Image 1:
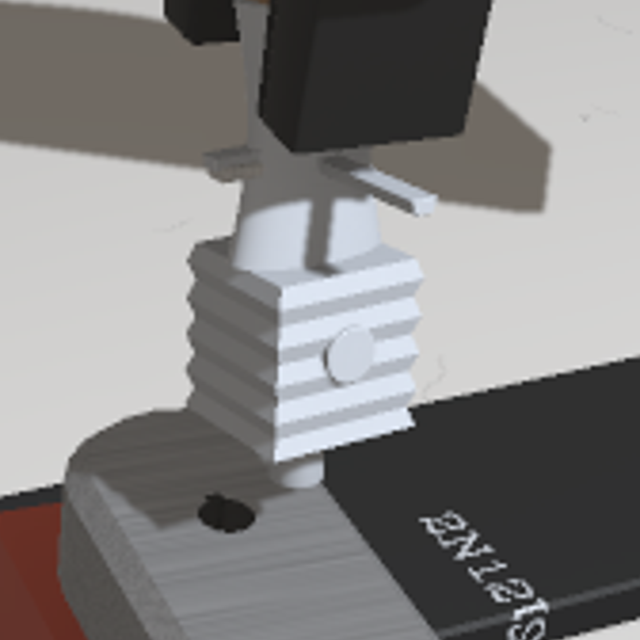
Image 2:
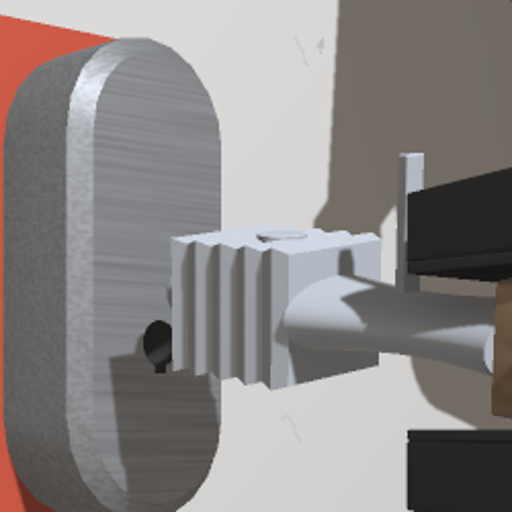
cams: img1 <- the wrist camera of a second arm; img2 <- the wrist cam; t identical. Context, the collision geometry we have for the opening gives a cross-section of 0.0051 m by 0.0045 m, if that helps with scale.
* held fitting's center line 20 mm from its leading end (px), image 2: x=357, y=315
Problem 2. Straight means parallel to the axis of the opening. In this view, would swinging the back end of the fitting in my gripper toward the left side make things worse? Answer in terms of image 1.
Yes
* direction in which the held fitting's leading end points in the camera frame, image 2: [-0.59, -0.17, 0.79]
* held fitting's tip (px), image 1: x=295, y=476
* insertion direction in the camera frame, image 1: [-0.03, 0.82, 0.57]
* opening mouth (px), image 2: x=160, y=343
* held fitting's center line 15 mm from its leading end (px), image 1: x=303, y=287
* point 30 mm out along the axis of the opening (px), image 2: x=424, y=326
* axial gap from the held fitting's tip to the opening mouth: 6.0 mm
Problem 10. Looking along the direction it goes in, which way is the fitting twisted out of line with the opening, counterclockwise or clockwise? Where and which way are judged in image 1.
It's twisted 10° counterclockwise out of line.
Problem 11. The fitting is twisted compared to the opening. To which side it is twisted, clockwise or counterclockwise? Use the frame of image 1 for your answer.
Counterclockwise
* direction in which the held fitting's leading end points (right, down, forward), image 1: [0.02, 0.90, 0.43]
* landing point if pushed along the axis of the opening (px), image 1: x=286, y=542
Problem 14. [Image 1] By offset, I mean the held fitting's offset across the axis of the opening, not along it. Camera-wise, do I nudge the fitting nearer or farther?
farther
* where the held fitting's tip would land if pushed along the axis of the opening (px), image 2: x=136, y=295
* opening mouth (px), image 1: x=226, y=515
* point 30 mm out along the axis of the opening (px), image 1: x=267, y=164
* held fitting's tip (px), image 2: x=182, y=291
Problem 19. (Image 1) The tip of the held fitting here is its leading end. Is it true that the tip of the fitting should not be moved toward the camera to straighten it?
Yes
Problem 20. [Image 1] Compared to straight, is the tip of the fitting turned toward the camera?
Yes
